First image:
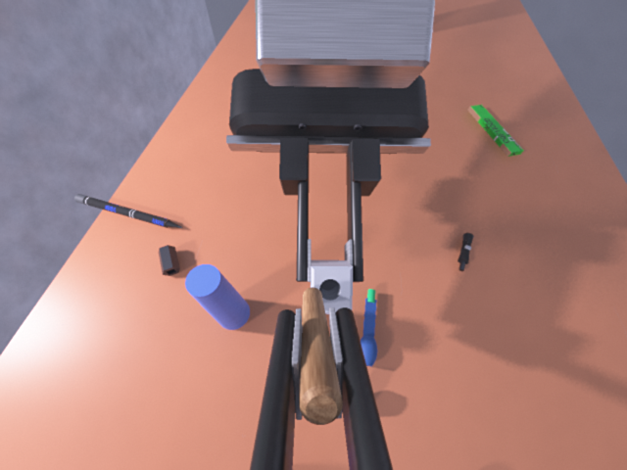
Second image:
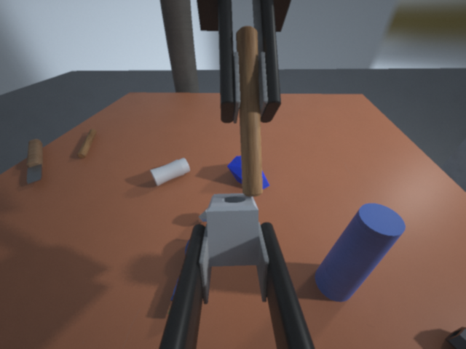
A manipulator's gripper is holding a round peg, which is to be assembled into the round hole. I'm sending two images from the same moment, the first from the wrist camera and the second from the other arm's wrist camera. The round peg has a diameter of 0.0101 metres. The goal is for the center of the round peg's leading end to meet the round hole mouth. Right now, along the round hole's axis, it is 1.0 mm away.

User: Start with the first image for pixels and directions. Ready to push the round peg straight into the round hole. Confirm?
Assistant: Not yet. Tilt the round peg's rear end 4 degrees toward the top of the picture, pivoting on its tip. Move the round peg 9.5 mm to the right and 2.9 mm toward the top of the picture. Then slide it straight in.
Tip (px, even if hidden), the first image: (312, 295)
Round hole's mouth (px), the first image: (330, 289)
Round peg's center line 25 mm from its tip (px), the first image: (313, 314)
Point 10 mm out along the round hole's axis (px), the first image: (331, 294)
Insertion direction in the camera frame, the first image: [-0.01, -0.04, 1.00]
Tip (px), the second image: (252, 195)
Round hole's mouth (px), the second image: (234, 199)
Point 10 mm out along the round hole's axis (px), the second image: (233, 179)
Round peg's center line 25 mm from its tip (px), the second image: (250, 145)
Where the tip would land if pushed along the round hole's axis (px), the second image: (252, 197)
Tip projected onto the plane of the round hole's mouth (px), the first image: (312, 295)
